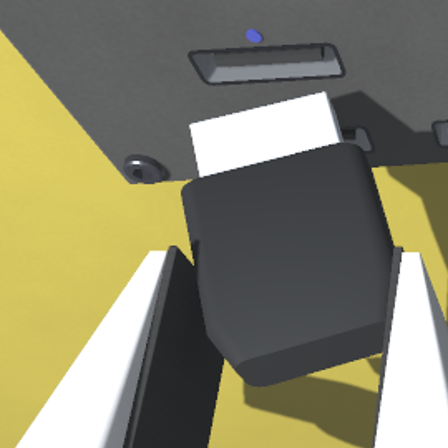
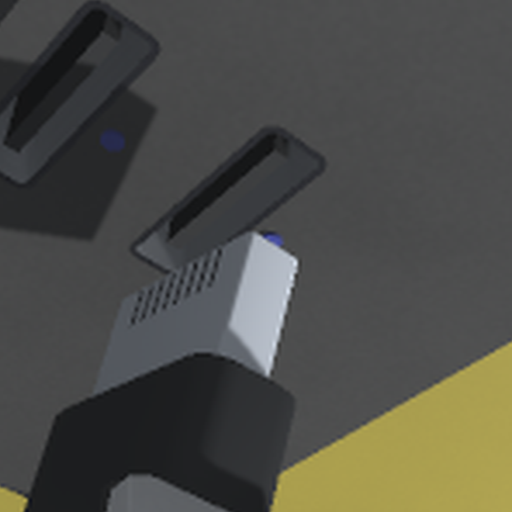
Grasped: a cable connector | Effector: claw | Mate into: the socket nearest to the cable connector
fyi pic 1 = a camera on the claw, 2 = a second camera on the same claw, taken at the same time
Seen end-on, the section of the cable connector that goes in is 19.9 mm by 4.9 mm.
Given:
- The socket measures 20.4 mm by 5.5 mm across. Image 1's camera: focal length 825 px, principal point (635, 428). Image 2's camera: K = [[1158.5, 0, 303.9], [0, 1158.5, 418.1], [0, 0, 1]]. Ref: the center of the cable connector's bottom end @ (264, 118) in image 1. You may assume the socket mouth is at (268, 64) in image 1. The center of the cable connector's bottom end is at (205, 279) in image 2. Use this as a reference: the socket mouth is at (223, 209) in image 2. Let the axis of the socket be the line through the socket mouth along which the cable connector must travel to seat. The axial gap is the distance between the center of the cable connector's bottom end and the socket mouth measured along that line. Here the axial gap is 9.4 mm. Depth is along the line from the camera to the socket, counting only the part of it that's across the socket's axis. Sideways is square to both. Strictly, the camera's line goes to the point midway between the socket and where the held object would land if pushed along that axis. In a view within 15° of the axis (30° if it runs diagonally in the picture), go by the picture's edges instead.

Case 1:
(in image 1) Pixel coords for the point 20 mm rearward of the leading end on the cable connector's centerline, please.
(290, 224)
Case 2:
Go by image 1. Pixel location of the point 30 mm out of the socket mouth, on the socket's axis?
(256, 229)
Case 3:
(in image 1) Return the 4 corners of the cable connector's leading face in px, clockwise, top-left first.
(188, 123), (325, 90), (336, 114), (204, 147)
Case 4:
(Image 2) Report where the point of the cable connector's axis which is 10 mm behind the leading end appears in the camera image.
(175, 384)
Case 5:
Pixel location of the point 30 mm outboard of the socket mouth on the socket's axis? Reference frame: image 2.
(182, 497)
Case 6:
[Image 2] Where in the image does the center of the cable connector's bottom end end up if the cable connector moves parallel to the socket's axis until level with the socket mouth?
(217, 199)
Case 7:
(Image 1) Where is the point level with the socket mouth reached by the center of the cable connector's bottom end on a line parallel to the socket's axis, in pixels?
(268, 70)
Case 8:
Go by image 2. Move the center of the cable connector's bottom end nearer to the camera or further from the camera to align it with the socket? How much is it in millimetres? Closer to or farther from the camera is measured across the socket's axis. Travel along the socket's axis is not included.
1 mm further
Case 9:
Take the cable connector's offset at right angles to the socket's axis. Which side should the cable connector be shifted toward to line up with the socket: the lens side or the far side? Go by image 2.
the far side
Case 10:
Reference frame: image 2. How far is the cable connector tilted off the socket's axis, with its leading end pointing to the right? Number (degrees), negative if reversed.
7
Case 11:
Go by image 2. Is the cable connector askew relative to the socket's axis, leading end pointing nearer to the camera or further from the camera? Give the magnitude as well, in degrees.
12° nearer
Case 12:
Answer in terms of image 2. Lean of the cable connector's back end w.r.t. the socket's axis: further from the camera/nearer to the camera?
further
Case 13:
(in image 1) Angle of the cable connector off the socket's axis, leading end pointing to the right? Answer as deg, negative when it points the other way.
-12
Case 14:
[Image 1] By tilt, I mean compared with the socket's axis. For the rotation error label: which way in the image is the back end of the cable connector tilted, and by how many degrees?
Right, 12°
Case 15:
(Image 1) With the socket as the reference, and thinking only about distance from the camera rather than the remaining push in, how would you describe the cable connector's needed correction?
Closer to the camera
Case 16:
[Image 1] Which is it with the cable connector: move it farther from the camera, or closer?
Move it closer to the camera, 1 mm.
